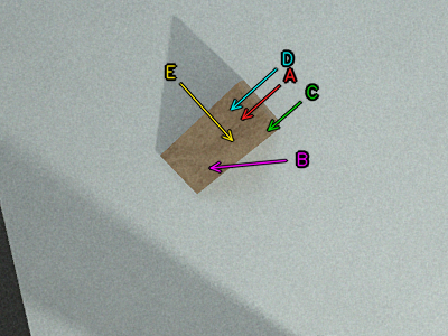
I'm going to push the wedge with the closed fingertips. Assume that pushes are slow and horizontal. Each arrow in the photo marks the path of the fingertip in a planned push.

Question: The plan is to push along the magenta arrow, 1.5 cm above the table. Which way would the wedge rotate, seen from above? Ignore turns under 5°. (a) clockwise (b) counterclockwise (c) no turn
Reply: a
